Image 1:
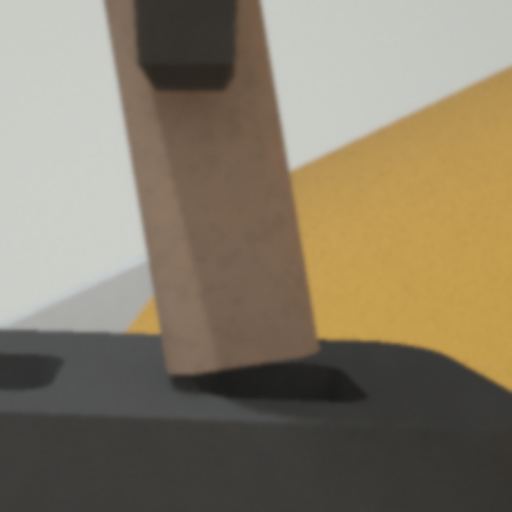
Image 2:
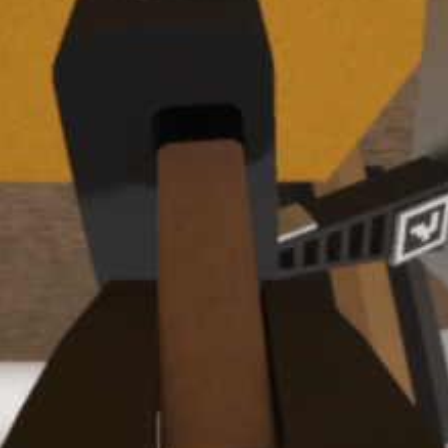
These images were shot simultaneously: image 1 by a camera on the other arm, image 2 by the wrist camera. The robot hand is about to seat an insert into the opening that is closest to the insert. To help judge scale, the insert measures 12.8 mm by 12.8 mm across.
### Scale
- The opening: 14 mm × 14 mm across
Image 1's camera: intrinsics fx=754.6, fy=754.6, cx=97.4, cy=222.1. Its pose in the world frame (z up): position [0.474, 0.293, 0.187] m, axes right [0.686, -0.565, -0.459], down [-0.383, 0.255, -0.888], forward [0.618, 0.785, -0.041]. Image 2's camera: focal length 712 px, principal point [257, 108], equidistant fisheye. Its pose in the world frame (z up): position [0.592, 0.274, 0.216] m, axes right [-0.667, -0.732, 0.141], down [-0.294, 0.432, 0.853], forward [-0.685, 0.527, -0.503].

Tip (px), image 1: [237, 349]
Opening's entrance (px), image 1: [274, 379]
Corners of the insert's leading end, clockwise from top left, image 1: [165, 346], [296, 326], [325, 353], [167, 377]
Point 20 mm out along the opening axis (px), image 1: [280, 155]
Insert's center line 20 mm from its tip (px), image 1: [199, 128]
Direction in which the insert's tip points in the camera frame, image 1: [0.17, 0.99, 0.02]
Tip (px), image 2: [202, 171]
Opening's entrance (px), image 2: [198, 144]
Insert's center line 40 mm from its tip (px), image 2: [217, 415]
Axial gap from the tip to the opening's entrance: 2.6 mm
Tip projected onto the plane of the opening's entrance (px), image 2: [201, 161]
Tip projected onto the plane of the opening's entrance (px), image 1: [236, 378]
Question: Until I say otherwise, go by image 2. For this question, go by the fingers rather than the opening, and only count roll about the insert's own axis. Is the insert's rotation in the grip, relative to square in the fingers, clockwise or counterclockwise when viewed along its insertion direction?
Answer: Counterclockwise
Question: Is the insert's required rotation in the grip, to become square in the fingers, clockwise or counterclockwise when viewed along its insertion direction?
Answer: Clockwise
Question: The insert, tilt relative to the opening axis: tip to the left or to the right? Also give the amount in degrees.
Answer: Left, 0.1°
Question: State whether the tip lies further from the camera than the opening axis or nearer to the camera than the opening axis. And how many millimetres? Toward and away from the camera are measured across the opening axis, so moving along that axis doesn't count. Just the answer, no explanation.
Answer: Further, 3.3 mm
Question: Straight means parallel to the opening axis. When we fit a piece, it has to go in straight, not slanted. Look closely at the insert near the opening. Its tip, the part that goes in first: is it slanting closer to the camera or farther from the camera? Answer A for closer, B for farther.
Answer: A
